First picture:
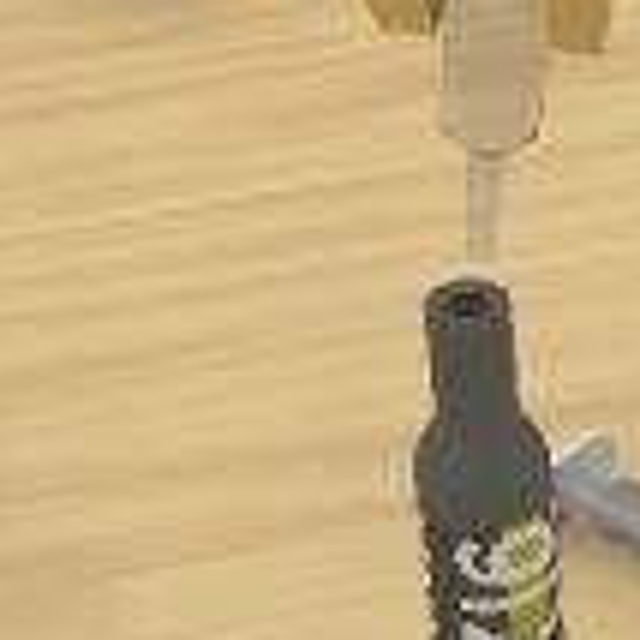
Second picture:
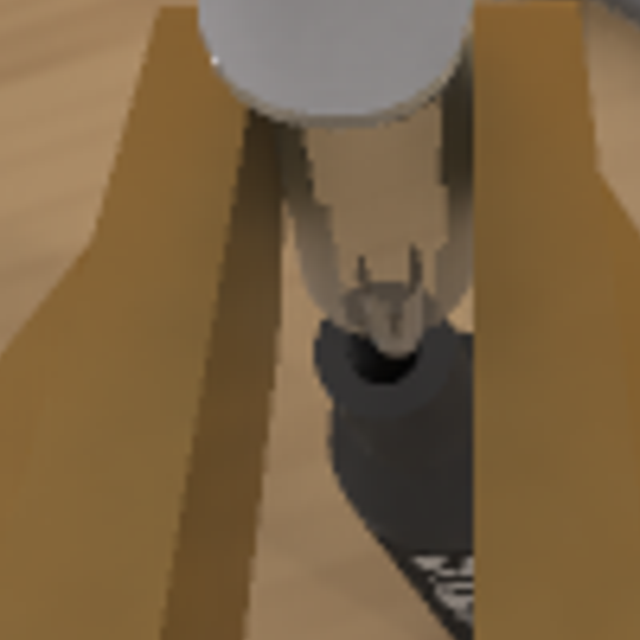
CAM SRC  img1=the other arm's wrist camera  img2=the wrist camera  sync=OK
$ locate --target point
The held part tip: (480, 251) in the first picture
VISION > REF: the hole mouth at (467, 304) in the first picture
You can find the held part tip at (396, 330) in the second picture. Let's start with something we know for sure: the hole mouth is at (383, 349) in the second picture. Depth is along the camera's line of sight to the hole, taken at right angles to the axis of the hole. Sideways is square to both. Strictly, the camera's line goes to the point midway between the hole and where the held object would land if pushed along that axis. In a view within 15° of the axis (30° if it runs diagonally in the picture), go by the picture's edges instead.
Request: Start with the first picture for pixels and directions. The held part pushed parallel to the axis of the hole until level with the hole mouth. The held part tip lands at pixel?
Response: (485, 310)
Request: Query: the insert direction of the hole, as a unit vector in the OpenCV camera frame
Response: [0.04, 0.73, 0.69]
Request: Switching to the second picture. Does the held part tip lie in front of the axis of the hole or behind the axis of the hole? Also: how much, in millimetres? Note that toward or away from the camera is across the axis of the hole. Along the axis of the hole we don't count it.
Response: In front, 2 mm
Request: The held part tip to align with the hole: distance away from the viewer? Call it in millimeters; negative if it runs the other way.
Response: 2
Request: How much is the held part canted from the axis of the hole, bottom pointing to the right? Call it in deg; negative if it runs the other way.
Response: -6.5
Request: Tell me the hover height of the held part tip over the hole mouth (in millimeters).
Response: 7 mm
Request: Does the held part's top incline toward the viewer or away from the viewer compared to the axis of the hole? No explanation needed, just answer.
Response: Toward
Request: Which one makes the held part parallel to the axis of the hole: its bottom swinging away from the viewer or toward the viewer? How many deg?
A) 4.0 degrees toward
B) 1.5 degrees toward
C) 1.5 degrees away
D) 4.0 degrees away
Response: A
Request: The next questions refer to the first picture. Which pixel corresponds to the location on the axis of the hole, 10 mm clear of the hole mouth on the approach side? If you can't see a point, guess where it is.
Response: (458, 215)
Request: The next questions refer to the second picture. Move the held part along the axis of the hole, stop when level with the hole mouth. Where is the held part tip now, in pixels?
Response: (415, 364)
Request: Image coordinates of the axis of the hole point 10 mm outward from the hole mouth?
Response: (353, 298)
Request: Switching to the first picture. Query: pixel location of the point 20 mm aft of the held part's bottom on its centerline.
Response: (494, 61)
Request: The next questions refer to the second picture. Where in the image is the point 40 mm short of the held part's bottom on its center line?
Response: (367, 66)
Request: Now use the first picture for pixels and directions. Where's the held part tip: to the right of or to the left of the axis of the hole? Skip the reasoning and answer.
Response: Right
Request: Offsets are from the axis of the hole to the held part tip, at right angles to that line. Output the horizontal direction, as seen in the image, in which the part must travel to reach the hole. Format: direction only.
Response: left
